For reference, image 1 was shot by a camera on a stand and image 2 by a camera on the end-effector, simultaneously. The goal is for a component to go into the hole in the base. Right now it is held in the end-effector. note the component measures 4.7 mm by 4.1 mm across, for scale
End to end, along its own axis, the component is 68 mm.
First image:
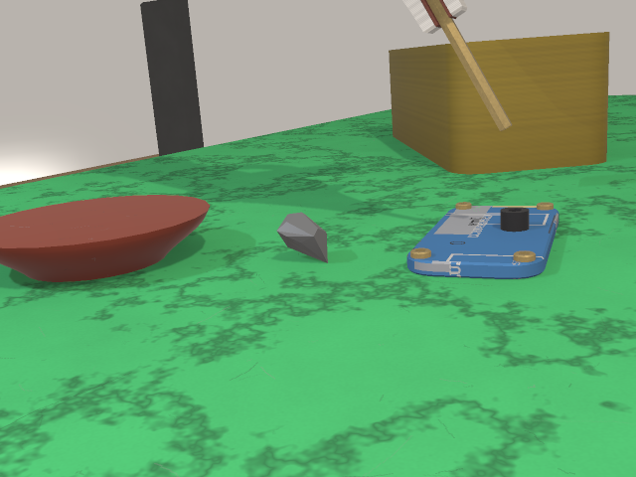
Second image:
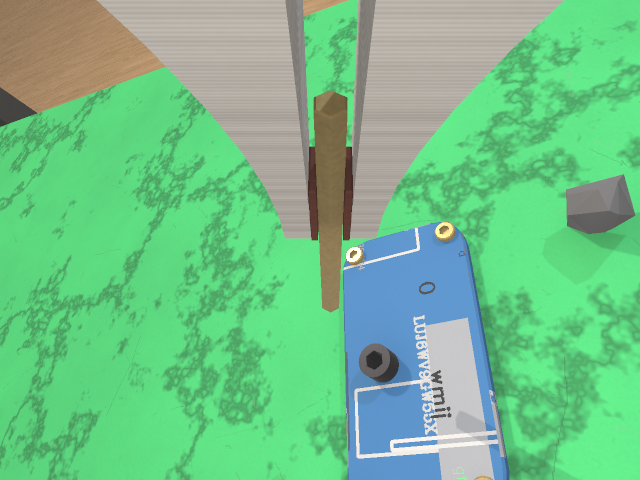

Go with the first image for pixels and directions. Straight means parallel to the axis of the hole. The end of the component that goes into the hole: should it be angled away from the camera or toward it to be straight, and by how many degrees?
Away from the camera, 7°
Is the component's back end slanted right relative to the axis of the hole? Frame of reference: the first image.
No
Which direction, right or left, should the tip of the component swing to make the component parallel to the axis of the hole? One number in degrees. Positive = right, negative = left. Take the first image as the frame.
-28
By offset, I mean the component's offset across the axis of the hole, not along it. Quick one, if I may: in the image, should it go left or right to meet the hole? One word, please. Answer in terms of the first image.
right
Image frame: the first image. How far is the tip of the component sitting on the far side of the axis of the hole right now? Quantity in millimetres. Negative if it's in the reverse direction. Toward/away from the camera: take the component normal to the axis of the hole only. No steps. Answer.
-5.7
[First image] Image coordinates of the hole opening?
[514, 209]
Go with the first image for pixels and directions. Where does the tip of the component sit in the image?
[506, 128]
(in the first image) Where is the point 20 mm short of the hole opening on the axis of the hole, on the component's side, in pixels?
[514, 152]
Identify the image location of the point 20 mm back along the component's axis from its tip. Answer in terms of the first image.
[477, 76]
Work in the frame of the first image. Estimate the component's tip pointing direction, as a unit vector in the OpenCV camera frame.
[0.49, 0.87, -0.01]
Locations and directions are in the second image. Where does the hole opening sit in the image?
[374, 360]
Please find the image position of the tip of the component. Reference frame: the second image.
[330, 303]
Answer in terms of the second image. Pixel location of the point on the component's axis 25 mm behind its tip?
[330, 259]
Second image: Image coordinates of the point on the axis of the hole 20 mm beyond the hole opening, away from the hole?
[341, 339]
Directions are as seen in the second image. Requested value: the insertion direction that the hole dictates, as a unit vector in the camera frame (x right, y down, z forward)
[0.48, 0.45, 0.76]
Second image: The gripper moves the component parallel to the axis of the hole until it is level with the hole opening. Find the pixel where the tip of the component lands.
[378, 338]
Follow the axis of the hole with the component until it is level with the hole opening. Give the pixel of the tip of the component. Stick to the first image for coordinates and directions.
[507, 213]
